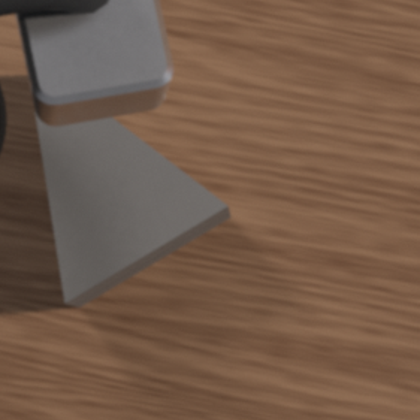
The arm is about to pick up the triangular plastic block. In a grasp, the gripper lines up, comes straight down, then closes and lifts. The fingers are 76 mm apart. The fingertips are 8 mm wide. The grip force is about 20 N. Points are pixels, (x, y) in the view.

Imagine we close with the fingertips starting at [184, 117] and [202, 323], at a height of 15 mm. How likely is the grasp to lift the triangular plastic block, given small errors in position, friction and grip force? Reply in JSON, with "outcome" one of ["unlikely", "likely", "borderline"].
{"outcome": "borderline"}
